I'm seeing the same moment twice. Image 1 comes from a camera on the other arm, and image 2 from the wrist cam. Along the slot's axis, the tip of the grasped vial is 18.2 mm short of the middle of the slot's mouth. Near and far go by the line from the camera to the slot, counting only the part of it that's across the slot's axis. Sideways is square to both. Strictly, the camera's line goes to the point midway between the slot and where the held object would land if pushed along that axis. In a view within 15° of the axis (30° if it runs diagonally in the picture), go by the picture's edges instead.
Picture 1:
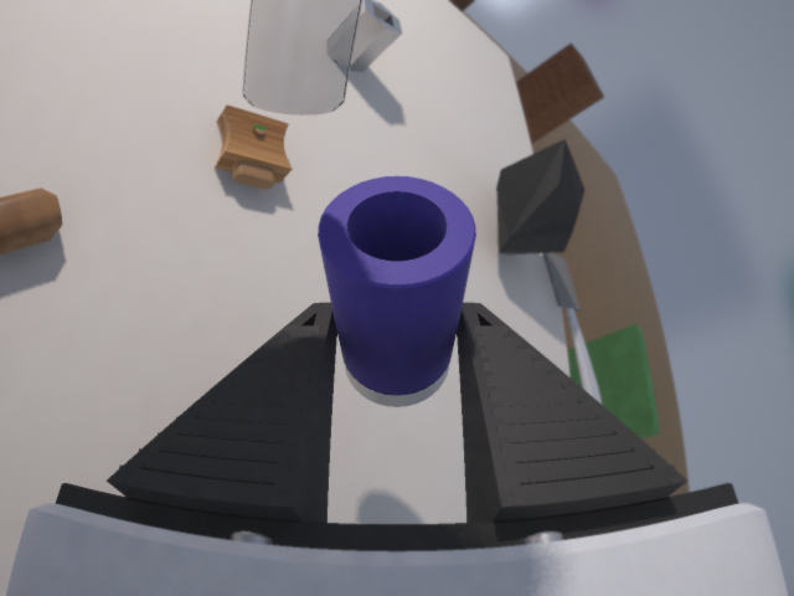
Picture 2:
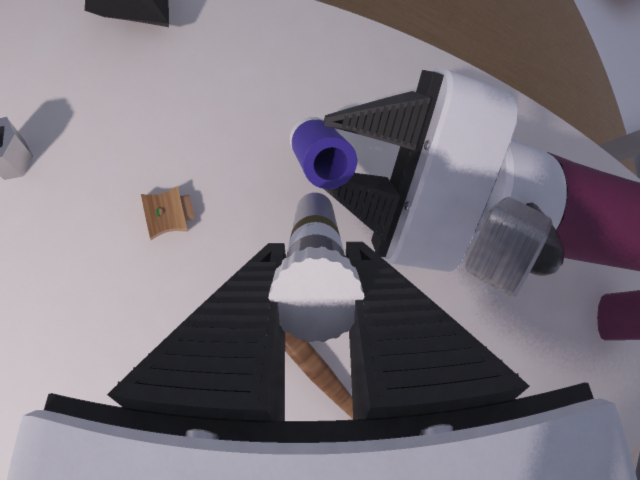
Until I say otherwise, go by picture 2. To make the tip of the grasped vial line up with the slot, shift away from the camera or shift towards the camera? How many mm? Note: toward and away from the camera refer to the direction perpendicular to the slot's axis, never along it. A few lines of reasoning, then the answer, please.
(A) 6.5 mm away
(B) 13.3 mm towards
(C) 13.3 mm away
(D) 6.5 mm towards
Picture 2: tip at (314, 209), slot at (330, 163)
Picture 1: tip at (293, 101), slot at (396, 223)
Let g be the gap along the axis, d the offset away from picture 2's camera, and s the offset to the right in picture 2
s ≈ -16.0 mm
In picture 2 it looks 11.5 mm out along the axis: 0.4 g + 0.91 d + 0.11 s = 11.5
In picture 1 it looks 18.7 mm out along the axis: 0.72 g - 0.45 d - 0.53 s = 18.7
Solving: g = 18.3 mm, d = 6.5 mm
So: D
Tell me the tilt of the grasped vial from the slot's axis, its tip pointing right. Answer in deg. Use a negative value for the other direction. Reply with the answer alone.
3
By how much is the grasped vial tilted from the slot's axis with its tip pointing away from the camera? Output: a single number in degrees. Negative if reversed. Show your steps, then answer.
Tip at (314, 209)
50 mm back along its center line: (315, 248)
If it were straight, that would be at (347, 283)
The difference has a component of 40.6 px towards the camera
At about 2.69 px/mm, that's 40.6 / 2.69 = 15.1 mm
Its rear end leans asin(15.1 / 50) = 18° that way, so its tip points away from the camera
So: 18
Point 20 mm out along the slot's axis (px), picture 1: (396, 114)
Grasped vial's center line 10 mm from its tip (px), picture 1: (301, 36)
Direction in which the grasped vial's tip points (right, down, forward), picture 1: [-0.20, 0.75, 0.63]
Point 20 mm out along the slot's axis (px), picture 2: (342, 180)
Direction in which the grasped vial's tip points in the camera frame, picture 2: [-0.02, -0.30, 0.95]
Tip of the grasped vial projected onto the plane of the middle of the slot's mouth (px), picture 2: (306, 192)
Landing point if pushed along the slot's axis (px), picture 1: (308, 192)
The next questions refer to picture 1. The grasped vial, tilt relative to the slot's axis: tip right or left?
Left
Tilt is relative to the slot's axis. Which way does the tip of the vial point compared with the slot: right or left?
Left
